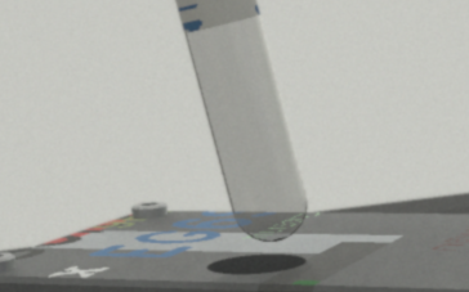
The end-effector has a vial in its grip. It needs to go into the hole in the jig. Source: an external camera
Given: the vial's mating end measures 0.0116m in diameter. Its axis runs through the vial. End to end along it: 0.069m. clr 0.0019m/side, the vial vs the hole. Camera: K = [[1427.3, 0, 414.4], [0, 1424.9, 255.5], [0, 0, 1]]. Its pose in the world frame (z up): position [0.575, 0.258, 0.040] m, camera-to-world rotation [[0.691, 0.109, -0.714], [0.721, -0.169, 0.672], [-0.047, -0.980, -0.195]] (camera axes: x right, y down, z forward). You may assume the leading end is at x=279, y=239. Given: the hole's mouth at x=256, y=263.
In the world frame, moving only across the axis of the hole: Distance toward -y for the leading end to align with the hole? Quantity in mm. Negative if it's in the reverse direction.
3.4
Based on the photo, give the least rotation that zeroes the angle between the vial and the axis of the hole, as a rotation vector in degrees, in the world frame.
[-8, 6, 0]
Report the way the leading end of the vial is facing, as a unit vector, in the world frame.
[0.11, 0.15, -0.98]
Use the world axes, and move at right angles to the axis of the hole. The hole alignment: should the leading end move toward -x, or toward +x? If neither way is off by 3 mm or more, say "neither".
neither
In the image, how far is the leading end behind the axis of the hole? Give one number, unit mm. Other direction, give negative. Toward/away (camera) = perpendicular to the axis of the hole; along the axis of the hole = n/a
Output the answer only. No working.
0.7
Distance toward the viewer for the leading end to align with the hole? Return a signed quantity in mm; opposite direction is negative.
0.7
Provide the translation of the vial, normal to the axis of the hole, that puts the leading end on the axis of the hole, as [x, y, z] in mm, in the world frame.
[-1.7, -3.4, 0.0]
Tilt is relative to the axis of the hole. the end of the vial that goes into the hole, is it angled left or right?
right
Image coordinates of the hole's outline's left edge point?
x=206, y=267
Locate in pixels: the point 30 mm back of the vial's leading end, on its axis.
x=229, y=50
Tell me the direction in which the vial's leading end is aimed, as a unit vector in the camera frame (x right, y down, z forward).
[0.23, 0.95, 0.21]
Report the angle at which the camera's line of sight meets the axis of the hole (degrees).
78.8°
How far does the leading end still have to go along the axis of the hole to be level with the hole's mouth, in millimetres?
3.5 mm
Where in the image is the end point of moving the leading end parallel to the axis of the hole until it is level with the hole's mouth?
x=280, y=261
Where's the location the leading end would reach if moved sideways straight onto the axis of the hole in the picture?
x=255, y=242
